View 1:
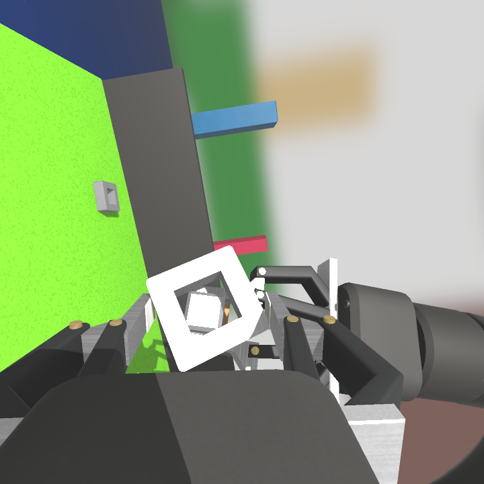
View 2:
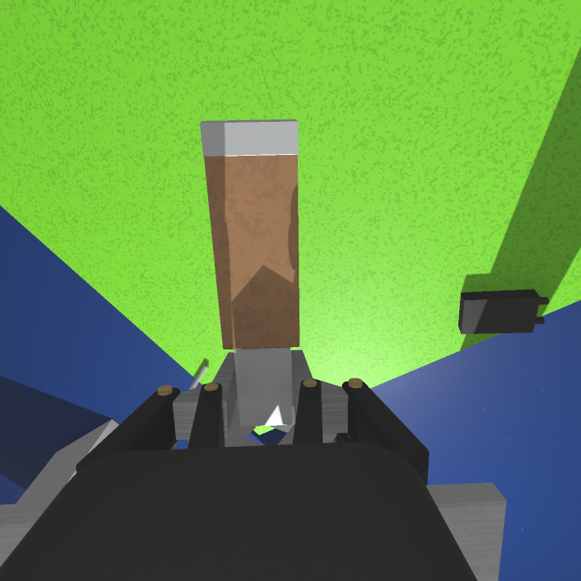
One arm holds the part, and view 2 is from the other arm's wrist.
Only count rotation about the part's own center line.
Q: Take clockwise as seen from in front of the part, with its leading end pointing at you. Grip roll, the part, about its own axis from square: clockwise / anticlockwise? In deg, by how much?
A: Clockwise, 24°
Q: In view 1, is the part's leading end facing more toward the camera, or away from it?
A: Away
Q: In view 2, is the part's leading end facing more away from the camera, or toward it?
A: Toward
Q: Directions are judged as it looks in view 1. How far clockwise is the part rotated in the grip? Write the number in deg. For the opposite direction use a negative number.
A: -24
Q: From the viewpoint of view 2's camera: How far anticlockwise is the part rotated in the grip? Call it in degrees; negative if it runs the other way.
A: -24
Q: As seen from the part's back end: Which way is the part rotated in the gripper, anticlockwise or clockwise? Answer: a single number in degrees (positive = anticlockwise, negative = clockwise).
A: 24
